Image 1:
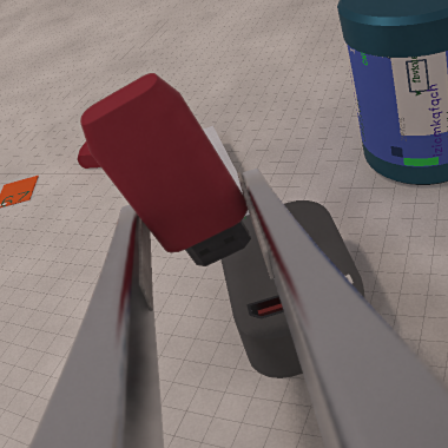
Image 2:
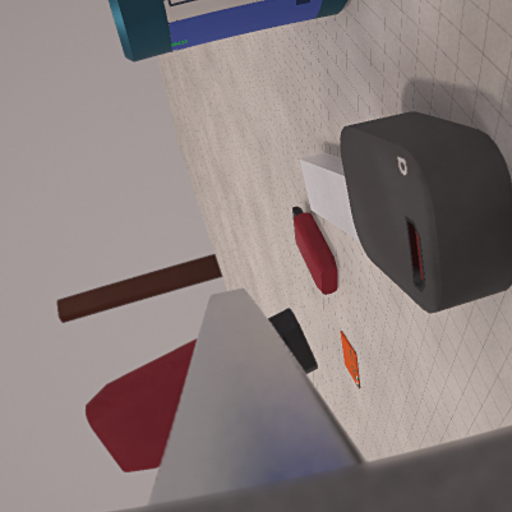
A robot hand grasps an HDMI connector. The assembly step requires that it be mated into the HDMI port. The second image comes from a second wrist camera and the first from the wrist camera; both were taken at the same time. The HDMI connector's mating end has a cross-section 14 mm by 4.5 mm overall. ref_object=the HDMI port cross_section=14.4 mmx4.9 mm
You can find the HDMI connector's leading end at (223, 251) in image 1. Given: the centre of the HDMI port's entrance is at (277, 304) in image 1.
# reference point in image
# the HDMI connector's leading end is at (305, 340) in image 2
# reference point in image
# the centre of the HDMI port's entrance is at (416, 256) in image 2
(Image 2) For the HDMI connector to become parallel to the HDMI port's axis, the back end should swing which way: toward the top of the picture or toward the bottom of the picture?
up

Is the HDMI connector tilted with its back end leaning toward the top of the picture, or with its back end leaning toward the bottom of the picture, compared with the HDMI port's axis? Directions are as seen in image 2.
down

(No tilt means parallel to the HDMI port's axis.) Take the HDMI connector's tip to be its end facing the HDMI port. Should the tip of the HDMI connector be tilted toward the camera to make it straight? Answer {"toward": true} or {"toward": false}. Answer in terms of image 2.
{"toward": false}

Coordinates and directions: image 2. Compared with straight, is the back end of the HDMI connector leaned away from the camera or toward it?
Away from the camera

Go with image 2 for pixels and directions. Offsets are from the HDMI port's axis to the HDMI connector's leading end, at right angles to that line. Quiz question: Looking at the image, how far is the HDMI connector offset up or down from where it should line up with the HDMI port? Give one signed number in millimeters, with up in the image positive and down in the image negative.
-9.9 mm

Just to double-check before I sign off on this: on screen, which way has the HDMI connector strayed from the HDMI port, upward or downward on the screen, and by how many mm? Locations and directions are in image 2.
Downward, 9.9 mm

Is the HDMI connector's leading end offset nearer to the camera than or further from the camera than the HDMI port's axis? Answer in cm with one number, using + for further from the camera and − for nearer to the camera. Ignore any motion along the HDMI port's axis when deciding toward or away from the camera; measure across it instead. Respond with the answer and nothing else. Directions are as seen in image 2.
-0.03
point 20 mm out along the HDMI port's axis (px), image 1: (262, 250)
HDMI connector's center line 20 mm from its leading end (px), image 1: (181, 190)
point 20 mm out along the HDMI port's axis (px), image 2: (326, 281)
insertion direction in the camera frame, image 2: [0.96, -0.27, -0.02]
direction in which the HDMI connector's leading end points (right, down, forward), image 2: [0.89, -0.45, -0.09]
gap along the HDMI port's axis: 2.73 cm
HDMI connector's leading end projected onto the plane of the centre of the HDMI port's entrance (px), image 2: (430, 302)
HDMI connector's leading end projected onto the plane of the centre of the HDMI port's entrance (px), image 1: (249, 327)

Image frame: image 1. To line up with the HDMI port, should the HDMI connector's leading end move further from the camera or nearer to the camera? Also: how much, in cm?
further, 0.46 cm

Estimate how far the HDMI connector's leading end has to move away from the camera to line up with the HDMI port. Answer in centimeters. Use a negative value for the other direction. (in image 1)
0.46
